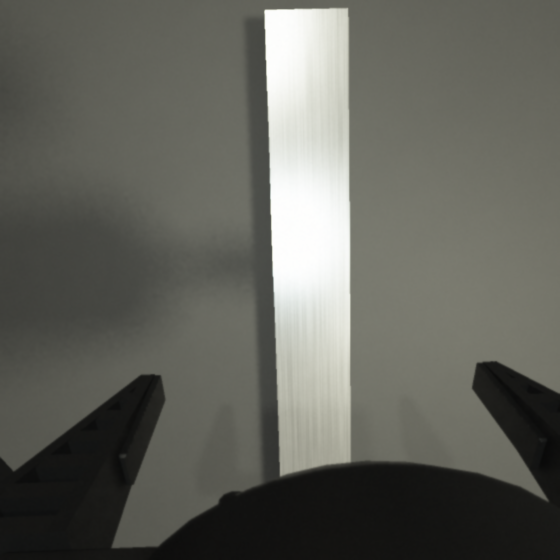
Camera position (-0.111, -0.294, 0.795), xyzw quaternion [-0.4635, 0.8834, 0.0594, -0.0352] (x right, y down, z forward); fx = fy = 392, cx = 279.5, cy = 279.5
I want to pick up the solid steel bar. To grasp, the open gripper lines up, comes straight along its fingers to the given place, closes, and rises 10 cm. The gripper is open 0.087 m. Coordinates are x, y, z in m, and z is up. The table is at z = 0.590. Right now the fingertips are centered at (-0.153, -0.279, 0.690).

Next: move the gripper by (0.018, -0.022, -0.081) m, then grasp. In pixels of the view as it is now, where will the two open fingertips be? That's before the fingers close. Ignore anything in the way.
(227, 261) and (410, 254)

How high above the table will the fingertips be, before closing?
0.019 m

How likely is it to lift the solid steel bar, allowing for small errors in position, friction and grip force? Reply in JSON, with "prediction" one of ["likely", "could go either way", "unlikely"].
{"prediction": "could go either way"}
